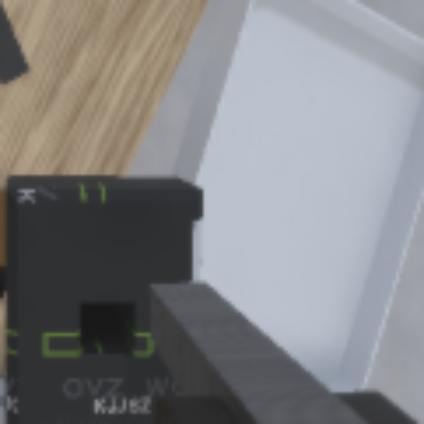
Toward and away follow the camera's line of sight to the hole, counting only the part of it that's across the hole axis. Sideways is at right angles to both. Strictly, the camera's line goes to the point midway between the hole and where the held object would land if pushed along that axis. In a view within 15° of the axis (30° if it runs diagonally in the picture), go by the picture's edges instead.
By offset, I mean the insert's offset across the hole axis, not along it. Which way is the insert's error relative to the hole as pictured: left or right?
Right

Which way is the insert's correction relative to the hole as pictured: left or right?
Left
